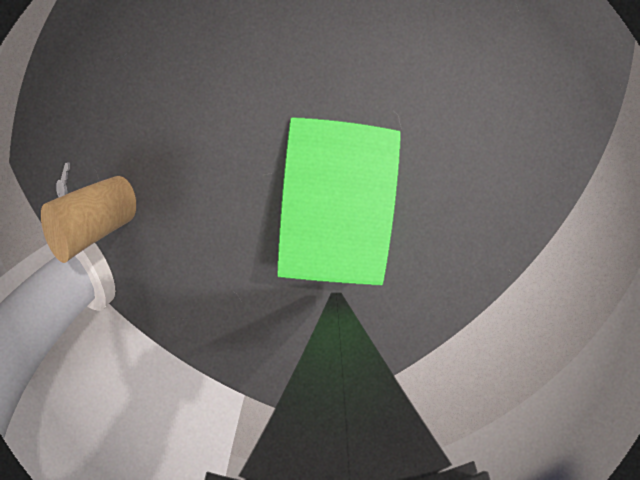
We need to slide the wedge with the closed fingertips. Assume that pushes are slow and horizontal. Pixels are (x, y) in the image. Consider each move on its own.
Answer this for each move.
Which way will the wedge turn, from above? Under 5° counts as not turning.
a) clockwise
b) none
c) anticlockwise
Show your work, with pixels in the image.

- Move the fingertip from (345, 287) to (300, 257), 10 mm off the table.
Center of mass: (336, 219)
Looking along the push, its line passes 31 mm left of the center of mass.
Pushing on the left turns it clockwise.
Answer: a

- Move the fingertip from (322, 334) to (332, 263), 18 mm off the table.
Center of mass: (336, 219)
The line of the push goes through the center of mass.
That leaves almost no lever to turn it.
Answer: b

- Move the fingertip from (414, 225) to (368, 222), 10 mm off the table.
Center of mass: (336, 219)
The line of the push goes through the center of mass.
That leaves almost no lever to turn it.
Answer: b

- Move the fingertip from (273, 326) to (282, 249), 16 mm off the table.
Center of mass: (336, 219)
Looking along the push, its line passes 27 mm left of the center of mass.
Pushing on the left turns it clockwise.
Answer: a
